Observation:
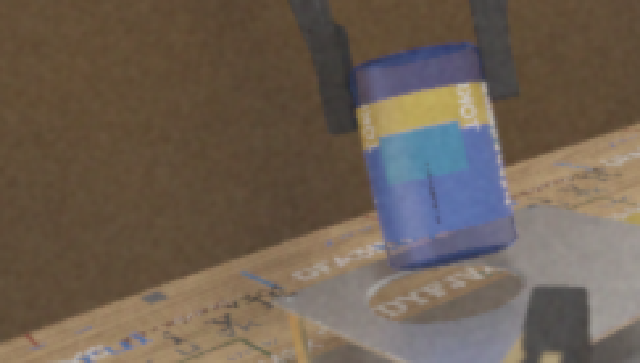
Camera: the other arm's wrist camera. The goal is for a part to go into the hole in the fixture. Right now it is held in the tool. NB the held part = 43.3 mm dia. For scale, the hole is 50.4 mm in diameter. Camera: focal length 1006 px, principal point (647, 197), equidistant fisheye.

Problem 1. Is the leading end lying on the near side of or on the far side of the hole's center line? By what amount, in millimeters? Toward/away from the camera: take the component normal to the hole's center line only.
Hard to tell from this view: somewhere between 0 mm and 11 mm to the far side. I'd look again from closer, or from another side.
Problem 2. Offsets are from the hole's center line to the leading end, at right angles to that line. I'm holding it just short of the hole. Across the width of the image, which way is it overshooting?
To the right.
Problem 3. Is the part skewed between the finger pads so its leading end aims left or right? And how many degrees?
0.0°
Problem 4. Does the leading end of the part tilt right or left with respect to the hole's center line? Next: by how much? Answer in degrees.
4.7° right
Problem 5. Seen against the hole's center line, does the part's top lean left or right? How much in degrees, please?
4.7° left
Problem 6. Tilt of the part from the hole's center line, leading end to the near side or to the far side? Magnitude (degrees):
13.8° to the near side
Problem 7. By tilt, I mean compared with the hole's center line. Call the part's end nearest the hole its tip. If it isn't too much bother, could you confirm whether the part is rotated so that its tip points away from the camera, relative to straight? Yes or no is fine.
No
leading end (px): (454, 257)
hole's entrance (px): (445, 289)
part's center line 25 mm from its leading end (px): (438, 181)
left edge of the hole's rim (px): (368, 299)
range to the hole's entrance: 32.7 cm
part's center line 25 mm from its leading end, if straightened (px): (445, 183)
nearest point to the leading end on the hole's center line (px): (441, 264)
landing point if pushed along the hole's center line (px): (458, 281)
